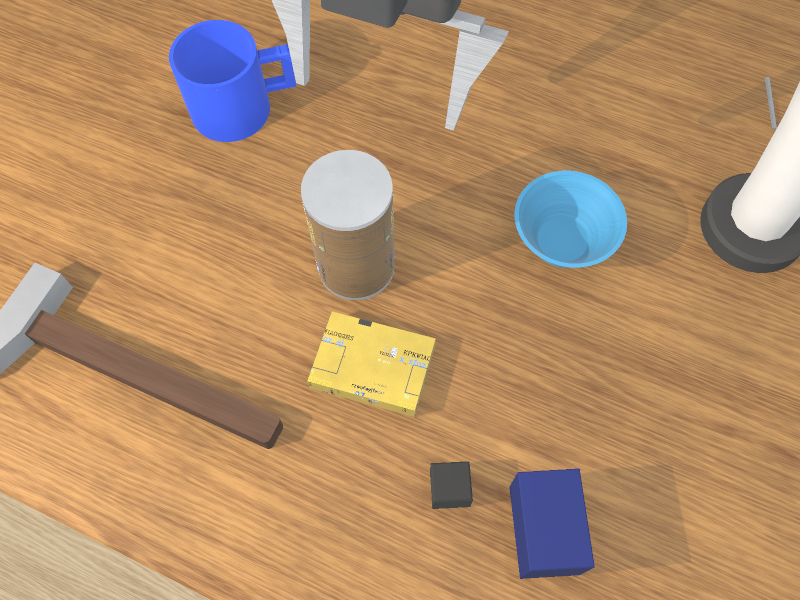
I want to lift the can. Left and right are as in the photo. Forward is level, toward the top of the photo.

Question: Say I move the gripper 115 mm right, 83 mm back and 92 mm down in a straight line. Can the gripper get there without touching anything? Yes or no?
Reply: Yes
